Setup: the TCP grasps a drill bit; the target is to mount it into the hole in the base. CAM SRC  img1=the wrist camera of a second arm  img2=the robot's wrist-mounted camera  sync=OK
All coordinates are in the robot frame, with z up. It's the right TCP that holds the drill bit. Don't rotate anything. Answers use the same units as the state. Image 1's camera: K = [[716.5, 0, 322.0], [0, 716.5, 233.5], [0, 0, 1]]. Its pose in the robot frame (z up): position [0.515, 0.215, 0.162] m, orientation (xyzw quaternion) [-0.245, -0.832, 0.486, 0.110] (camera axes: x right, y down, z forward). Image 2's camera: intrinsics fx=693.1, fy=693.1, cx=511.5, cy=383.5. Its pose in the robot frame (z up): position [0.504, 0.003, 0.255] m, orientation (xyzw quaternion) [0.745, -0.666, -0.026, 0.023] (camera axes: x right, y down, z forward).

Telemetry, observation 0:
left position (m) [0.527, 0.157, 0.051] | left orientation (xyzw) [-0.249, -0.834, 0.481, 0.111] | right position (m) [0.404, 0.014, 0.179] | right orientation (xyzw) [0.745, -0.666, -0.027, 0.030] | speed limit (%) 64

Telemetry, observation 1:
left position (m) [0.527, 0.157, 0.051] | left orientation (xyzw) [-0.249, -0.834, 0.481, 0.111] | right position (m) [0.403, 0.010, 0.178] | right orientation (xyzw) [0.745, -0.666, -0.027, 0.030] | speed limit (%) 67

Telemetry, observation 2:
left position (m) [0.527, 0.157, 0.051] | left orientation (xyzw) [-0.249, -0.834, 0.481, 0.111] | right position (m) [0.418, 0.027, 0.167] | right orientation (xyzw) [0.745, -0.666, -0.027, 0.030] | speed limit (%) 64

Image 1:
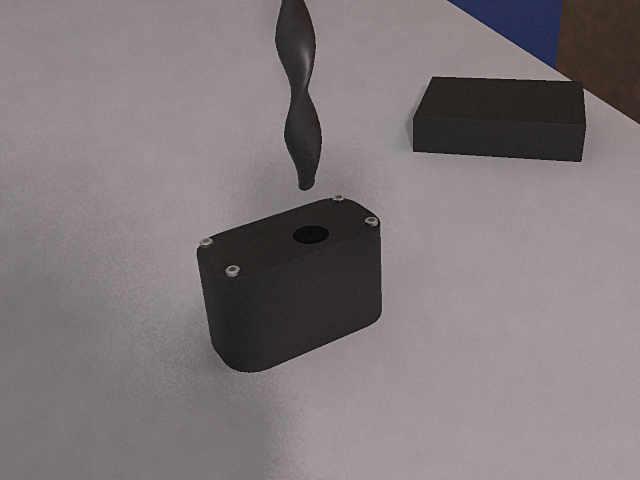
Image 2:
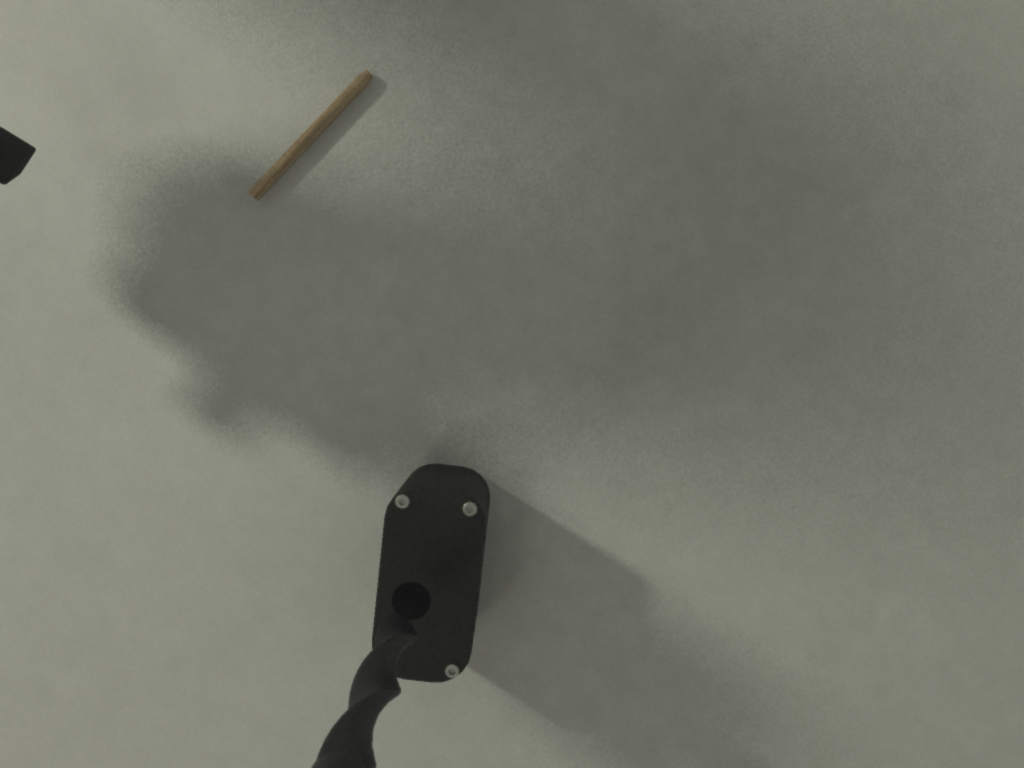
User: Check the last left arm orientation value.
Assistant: [-0.249, -0.834, 0.481, 0.111]
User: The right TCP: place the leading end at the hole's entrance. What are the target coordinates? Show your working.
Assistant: Now at [0.418, 0.027, 0.167]
Move by [0.000, 0.000, -0.020]
x: 0.418 + 0.000 = 0.418
y: 0.027 + 0.000 = 0.027
z: 0.167 - 0.020 = 0.147
Answer: [0.418, 0.027, 0.147]
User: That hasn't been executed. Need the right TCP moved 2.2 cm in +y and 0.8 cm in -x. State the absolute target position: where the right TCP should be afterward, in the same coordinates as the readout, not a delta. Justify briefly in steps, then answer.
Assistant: Now at [0.418, 0.027, 0.167]
Move by [-0.008, 0.022, 0.000]
x: 0.418 - 0.008 = 0.410
y: 0.027 + 0.022 = 0.049
z: 0.167 + 0.000 = 0.167
Answer: [0.410, 0.049, 0.167]
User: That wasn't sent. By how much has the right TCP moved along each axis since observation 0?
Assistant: [0.014, 0.013, -0.012]
